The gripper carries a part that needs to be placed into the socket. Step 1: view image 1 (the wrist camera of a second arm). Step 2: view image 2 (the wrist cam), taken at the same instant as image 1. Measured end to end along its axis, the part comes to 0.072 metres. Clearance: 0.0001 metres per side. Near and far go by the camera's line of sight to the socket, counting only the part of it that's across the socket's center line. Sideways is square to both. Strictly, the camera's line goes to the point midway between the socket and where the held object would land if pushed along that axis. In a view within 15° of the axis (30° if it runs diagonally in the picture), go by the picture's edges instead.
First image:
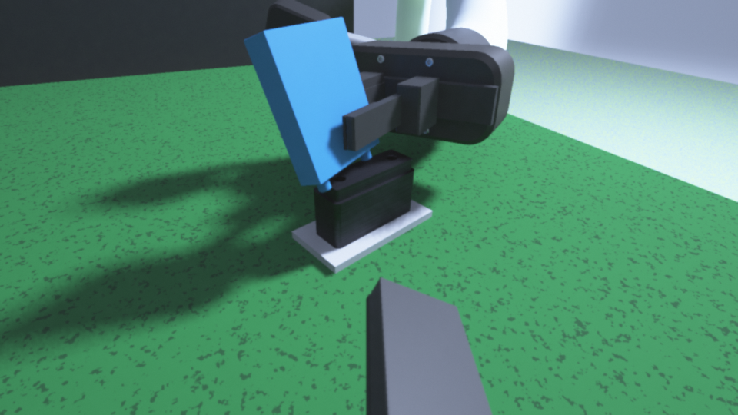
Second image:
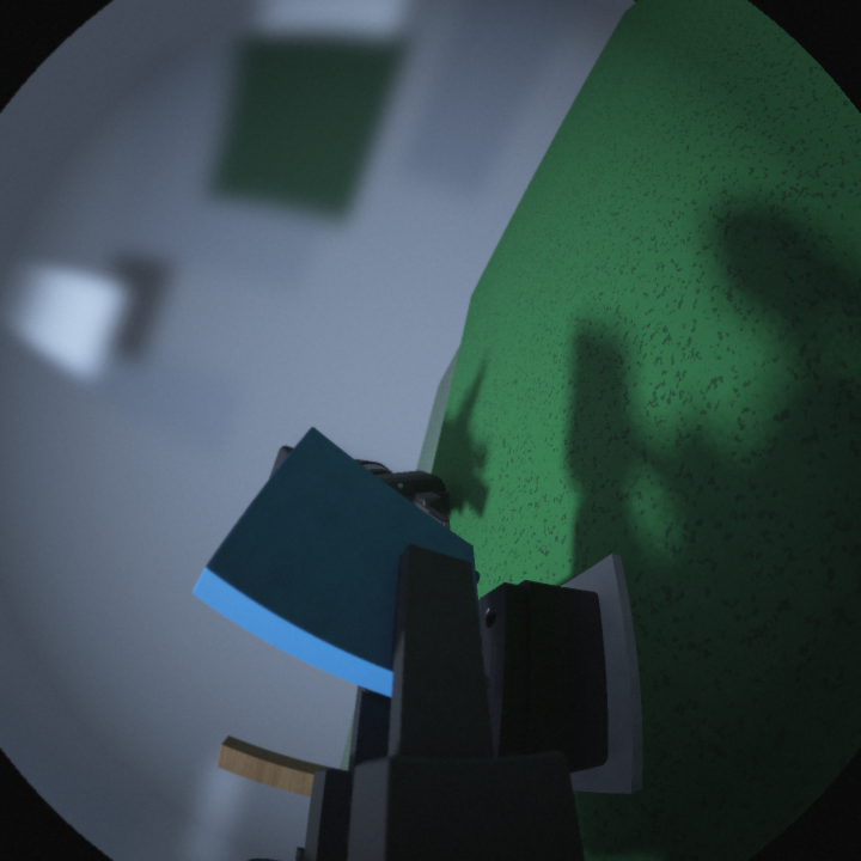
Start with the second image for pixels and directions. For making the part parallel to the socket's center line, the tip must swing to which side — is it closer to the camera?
Yes
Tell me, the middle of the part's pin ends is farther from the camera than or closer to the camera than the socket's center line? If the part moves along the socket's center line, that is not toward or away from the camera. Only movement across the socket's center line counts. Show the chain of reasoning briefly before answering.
The second image: tip at (478, 628), socket at (486, 678)
The first image: tip at (347, 173), socket at (366, 167)
Let g be the gap along the axis, d the offset away from the second image's camera, and s the offset downward in the second image
s ≈ -15.1 mm
In the second image it looks 4.5 mm out along the axis: 0.88 g + 0.47 d + 0.04 s = 4.5
In the first image it looks -3.4 mm out along the axis: 0.89 g - 0.39 d + 0.23 s = -3.4
Solving: g = 2.7 mm, d = 5.9 mm
So: Farther
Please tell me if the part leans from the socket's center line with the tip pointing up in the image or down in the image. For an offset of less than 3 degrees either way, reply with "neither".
Down
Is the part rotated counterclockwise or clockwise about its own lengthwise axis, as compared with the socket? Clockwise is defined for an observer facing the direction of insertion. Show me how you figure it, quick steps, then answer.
Across its tip, its midline runs from (473, 573) to (483, 695)
Matched to the socket, that would run from (488, 566) to (464, 698)
So it's rolled about 17° counterclockwise
So: Counterclockwise
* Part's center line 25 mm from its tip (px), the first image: (332, 127)
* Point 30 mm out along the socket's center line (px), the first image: (368, 115)
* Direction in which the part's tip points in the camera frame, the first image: [0.29, 0.88, 0.38]
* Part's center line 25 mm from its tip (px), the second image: (414, 595)
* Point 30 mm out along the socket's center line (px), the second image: (381, 662)
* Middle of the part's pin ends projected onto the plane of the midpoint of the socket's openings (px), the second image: (486, 629)
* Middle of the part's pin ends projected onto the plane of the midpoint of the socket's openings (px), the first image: (347, 178)
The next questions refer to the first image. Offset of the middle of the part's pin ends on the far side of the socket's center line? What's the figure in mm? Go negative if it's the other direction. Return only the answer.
-12.5
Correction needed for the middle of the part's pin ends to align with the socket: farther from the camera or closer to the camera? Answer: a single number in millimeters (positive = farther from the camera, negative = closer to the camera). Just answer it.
12.5
